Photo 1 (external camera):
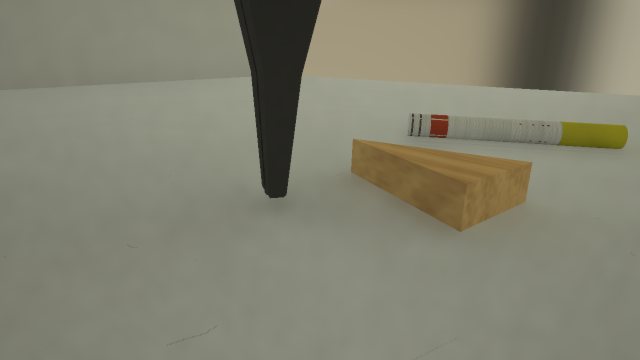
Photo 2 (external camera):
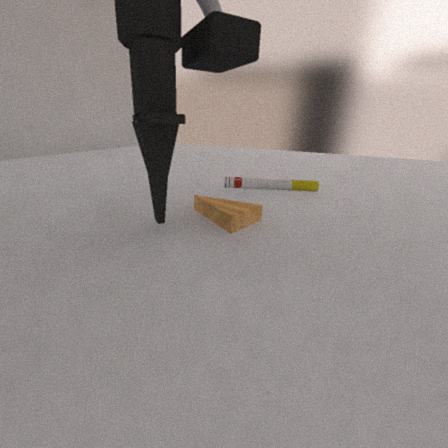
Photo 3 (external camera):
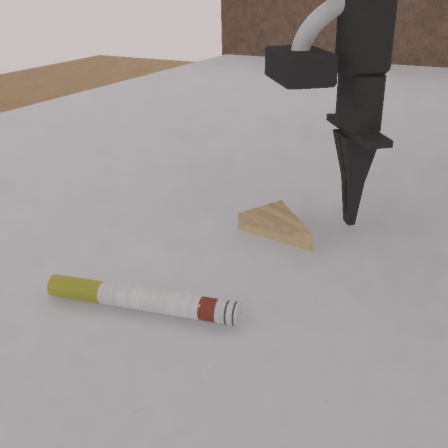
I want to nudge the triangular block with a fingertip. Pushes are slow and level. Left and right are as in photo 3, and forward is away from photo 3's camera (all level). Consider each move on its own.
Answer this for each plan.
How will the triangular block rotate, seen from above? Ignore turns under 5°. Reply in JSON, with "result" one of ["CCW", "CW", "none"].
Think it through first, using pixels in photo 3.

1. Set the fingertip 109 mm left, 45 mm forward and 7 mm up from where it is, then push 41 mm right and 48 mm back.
Center of mass: (276, 223)
Path: (227, 198) to (273, 218)
The line of the push goes through the center of mass.
That leaves almost no lever to turn it.
Answer: {"result": "none"}

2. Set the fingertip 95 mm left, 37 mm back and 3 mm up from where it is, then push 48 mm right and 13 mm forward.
Center of mass: (276, 223)
Path: (244, 241) to (300, 233)
Looking along the push, its line passes 23 mm right of the center of mass.
Pushing on the right turns it counterclockwise.
Answer: {"result": "CCW"}
